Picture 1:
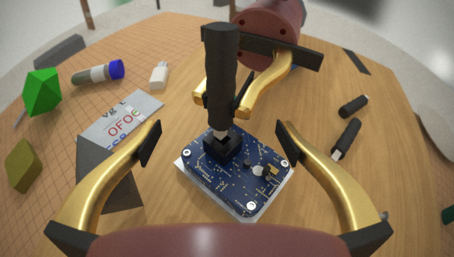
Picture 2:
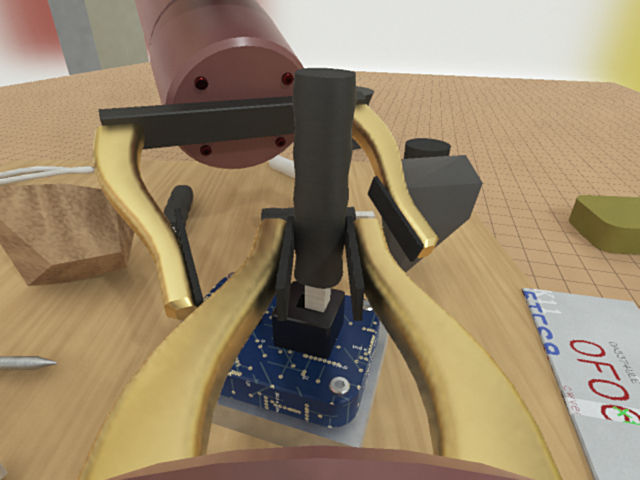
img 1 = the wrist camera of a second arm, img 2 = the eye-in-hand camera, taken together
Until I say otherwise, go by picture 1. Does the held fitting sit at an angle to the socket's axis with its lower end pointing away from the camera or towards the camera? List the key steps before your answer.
Lower end at (220, 135)
50 mm back along its center line: (221, 62)
If it were straight, that would be at (221, 65)
The difference has a component of 2.5 px away from the camera
At about 1.14 px/mm, that's 2.5 / 1.14 = 2.2 mm
Its top leans asin(2.2 / 50) = 3° that way, so its lower end points towards the camera
Final answer: Towards

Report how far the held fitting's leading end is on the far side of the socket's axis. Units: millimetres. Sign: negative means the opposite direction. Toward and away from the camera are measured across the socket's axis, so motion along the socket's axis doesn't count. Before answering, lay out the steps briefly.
Picture 1: lower end at (220, 135), socket at (223, 138)
Picture 2: lower end at (317, 303), socket at (309, 301)
Let g be the gap along the axis, d the offset away from picture 1's camera, and s the offset to the right in picture 1
s ≈ -1.8 mm
In picture 1 it looks 2.0 mm out along the axis: 0.6 g + 0.8 d + 0.01 s = 2.0
In picture 2 it looks -0.6 mm out along the axis: 0.78 g - 0.59 d - 0.23 s = -0.6
Solving: g = 0.4 mm, d = 2.2 mm
Final answer: 2.2

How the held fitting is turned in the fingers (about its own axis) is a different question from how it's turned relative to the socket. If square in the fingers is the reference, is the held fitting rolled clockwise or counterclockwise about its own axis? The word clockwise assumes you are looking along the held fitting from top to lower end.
Clockwise
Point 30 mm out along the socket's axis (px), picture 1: (224, 102)
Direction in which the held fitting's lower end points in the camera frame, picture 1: [0.00, 0.66, 0.75]
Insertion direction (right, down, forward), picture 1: [0.00, 0.63, 0.78]
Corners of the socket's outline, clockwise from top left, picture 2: (303, 293), (323, 297), (316, 311), (295, 306)
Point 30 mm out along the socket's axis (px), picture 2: (309, 217)
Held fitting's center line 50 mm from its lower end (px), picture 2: (322, 149)
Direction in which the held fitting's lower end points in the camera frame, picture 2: [-0.03, 0.84, 0.54]
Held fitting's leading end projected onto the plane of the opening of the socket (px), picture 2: (317, 304)
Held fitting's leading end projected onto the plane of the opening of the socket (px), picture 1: (220, 135)
